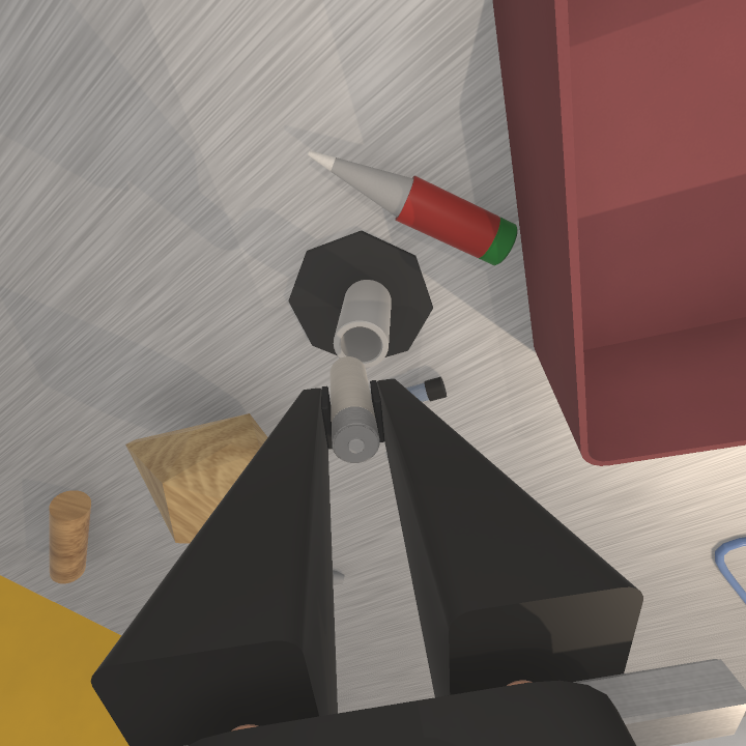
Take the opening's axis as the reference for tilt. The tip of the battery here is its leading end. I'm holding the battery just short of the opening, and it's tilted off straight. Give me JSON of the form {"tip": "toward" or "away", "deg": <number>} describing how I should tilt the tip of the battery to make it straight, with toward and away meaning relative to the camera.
{"tip": "toward", "deg": 11}
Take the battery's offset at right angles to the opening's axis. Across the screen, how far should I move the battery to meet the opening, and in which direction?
3.2 mm to the right
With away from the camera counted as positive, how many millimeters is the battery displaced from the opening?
7.7 mm
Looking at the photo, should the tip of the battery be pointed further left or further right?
It should be pointed further right.
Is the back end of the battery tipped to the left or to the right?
right
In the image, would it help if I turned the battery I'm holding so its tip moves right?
Yes
